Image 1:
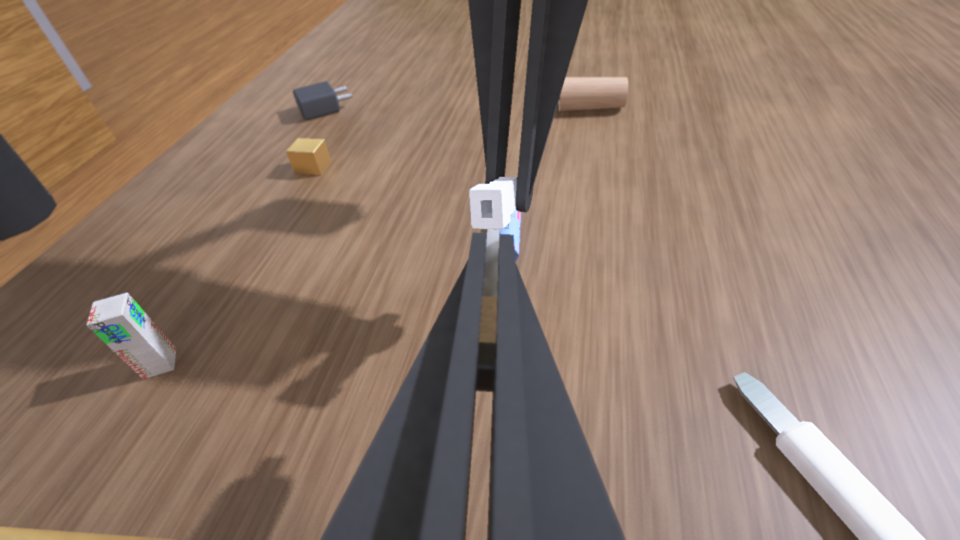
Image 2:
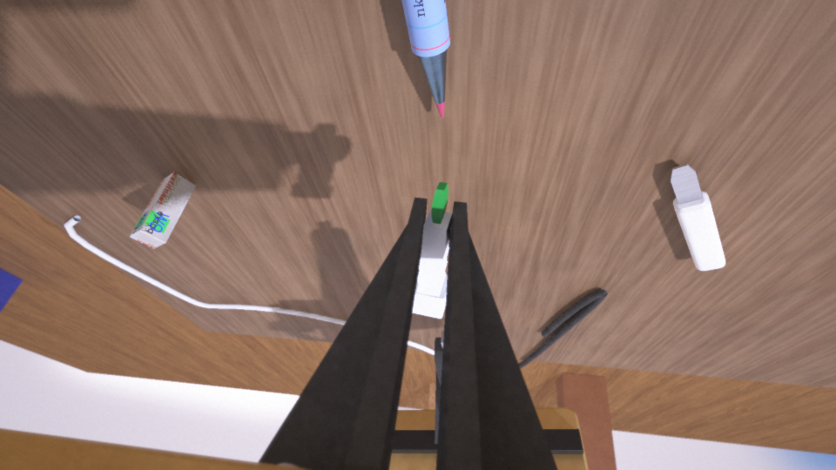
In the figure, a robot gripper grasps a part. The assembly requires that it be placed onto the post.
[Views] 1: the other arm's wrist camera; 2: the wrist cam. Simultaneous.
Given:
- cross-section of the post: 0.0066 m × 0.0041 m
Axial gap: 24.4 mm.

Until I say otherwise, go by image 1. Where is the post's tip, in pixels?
(492, 237)
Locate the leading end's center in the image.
(486, 209)
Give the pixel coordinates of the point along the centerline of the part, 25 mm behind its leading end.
(502, 197)
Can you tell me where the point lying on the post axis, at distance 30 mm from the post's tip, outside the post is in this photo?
(494, 203)
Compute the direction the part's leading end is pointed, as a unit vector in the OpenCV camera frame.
[-0.29, 0.34, -0.89]
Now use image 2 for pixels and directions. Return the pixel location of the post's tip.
(445, 336)
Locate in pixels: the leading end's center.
(429, 303)
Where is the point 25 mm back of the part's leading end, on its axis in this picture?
(434, 254)
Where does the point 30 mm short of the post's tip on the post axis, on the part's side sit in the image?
(434, 294)
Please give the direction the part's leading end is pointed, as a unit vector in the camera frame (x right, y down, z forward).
[-0.06, 0.84, 0.54]
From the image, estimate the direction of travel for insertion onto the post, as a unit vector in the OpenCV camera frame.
[0.20, 0.73, 0.66]
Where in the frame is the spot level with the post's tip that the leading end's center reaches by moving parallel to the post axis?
(438, 336)
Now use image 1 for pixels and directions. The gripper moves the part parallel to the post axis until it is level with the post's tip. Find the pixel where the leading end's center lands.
(484, 237)
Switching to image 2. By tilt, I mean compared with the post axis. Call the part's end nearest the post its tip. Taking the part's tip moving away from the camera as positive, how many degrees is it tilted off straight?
-6°
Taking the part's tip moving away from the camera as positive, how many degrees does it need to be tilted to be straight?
6°
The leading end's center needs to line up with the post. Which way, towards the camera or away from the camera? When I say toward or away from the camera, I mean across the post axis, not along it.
Towards
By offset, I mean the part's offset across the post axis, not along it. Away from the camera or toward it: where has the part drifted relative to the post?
Away from it
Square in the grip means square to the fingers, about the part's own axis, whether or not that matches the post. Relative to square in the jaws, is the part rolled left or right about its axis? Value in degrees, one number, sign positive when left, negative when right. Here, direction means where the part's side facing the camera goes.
8
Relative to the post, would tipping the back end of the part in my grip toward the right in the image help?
No
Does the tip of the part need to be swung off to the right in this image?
Yes.
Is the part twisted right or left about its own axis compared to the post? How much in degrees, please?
8 degrees left
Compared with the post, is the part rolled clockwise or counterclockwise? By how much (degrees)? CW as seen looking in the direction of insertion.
8 degrees clockwise
